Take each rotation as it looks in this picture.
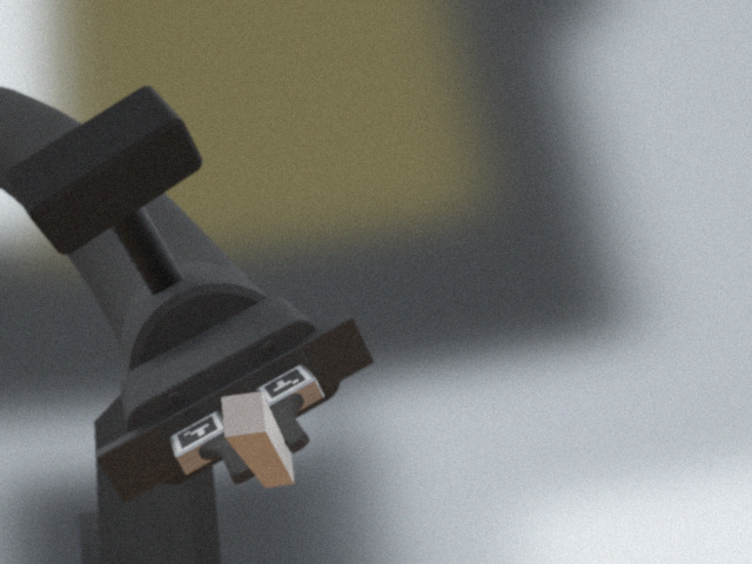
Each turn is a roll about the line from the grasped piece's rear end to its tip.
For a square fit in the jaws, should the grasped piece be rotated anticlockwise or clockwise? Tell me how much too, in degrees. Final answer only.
Anticlockwise, 22 deg
